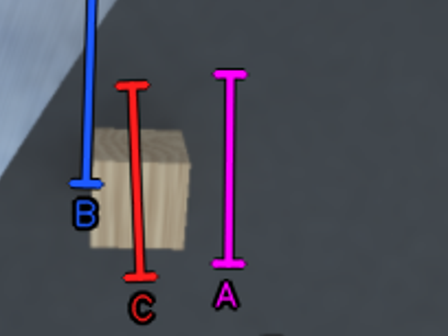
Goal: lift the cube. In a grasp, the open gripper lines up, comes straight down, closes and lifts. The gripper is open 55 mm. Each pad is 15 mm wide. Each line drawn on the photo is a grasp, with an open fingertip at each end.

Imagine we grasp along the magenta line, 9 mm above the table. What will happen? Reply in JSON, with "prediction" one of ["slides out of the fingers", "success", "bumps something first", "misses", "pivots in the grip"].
{"prediction": "misses"}
